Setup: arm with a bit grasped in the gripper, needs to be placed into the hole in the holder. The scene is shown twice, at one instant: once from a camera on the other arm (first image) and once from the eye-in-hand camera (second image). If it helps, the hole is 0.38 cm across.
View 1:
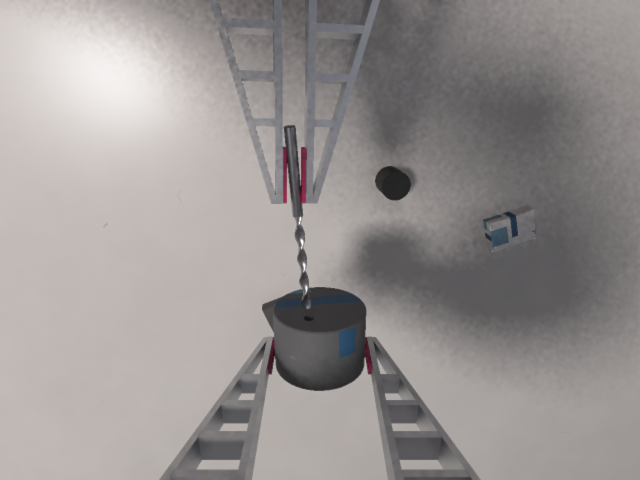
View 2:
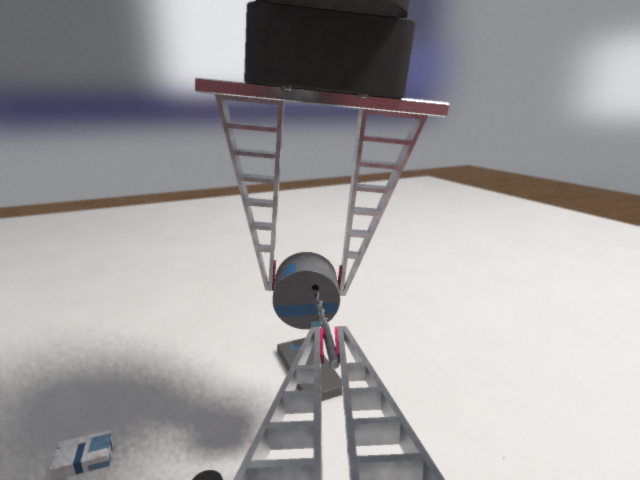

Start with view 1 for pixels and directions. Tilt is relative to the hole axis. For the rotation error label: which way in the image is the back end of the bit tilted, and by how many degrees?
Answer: Left, 3.5°

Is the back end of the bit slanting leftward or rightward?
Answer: It slants leftward.

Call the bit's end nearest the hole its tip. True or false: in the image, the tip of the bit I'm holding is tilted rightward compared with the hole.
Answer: True

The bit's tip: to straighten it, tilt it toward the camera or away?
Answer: Toward, by 5.2°.

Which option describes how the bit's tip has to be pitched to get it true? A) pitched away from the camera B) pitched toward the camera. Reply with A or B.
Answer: B

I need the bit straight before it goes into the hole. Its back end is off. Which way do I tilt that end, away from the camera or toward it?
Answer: Away from the camera.

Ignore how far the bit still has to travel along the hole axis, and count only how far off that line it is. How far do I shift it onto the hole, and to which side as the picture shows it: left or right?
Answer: 1 mm to the right

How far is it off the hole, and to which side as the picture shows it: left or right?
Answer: 1 mm to the left

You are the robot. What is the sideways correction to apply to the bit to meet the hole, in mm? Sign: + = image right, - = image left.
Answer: +1 mm
